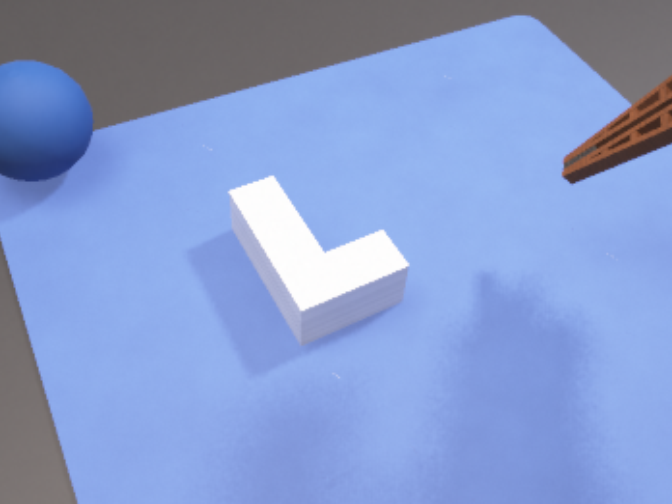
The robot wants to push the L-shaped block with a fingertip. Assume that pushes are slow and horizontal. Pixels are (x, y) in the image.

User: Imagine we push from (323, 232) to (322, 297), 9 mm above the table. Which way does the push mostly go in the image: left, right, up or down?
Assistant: down

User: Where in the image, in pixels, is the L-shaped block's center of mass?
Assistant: (308, 263)

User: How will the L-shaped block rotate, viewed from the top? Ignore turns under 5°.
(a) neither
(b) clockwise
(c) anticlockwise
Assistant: b
